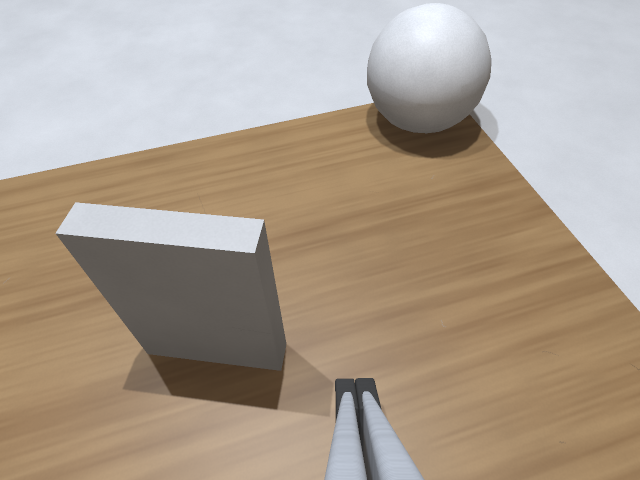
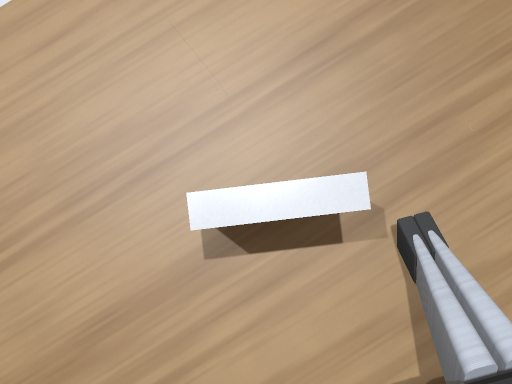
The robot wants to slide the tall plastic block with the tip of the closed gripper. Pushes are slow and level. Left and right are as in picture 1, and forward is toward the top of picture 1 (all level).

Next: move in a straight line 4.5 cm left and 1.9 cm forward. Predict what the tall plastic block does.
It slides, and turns counterclockwise by about 15° (seen from above).

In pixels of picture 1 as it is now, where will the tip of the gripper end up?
[240, 355]

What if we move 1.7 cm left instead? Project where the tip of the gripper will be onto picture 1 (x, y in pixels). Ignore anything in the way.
[308, 403]

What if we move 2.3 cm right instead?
[417, 402]

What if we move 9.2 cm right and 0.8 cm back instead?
[613, 423]

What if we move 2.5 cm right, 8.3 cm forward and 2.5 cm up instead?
[403, 195]
